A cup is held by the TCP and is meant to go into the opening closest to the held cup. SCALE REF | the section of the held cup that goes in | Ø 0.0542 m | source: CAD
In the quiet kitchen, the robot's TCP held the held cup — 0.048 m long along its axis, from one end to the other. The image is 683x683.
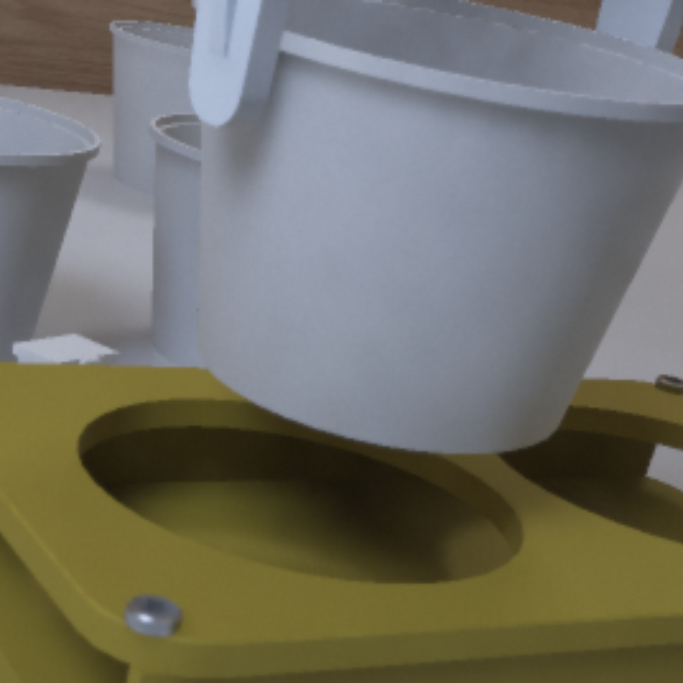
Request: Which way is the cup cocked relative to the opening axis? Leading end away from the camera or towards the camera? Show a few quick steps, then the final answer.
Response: If it were straight, the cup would be seen about 74° from end-on
It's seen about 71° from end-on
Its back end leans 74 - 71 = 3° towards the camera, so its leading end points away from the camera
Answer: Away

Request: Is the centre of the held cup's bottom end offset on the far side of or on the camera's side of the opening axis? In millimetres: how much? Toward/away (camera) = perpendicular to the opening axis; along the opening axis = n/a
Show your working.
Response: Leading end at (378, 374), opening at (300, 480)
Gap along the axis ≈ 14.7 mm
Pushed straight in, it lands at (354, 466)
Its miss has a component of 26.4 px away from the camera
Scale that way ≈ 2.28 px/mm
Offset = 26.4 / 2.28 = 11.6 mm
Answer: Far side, 11.6 mm
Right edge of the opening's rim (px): (523, 533)
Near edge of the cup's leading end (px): (364, 441)
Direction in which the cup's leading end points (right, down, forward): [-0.16, 0.86, 0.49]
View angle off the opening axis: 70 degrees
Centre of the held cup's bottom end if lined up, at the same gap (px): (323, 384)
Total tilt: 4 degrees
